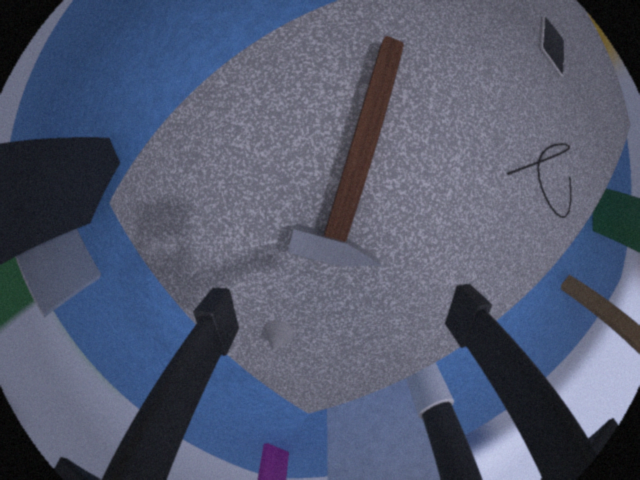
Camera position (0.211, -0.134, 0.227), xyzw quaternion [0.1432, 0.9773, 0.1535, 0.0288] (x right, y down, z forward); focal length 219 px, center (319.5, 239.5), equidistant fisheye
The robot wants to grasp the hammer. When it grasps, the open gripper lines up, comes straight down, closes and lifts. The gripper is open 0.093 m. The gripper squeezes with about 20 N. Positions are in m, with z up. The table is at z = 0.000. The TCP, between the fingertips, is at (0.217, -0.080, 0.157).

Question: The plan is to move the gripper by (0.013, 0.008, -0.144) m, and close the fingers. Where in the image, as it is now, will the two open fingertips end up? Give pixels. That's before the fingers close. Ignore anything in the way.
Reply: (277, 235) and (367, 235)

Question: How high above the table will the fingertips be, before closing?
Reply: 0.013 m

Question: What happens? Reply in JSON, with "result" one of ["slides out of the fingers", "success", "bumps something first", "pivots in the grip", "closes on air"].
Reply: {"result": "success"}

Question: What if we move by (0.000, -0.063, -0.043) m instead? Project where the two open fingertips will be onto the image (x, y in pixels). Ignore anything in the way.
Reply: (223, 164) and (396, 161)

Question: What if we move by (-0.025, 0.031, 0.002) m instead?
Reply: (314, 355) and (485, 334)
